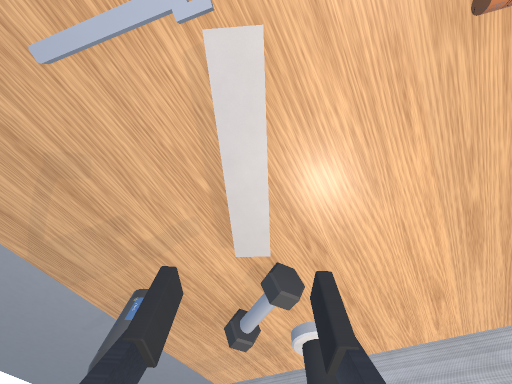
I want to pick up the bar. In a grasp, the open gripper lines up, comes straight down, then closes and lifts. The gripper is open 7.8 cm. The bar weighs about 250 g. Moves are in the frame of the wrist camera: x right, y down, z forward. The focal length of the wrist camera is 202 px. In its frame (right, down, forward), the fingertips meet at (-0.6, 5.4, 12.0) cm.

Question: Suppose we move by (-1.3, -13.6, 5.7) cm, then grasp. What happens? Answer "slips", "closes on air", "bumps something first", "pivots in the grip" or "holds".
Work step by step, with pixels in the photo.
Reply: Open fingertips: (190, 98) and (279, 99)
Their height above the table: 1.4 cm
Way in: clear.
The fingers overlap it by 1.5 cm from their tips.
Width at the pads: 4.4 cm
Once gripped, the pads press on it about 5° from head-on.
Weight: about 250 g
Center of mass: (246, 167), 6.5 cm horizontally from the middle of where it's gripped
The pads can hold that.
Answer: holds
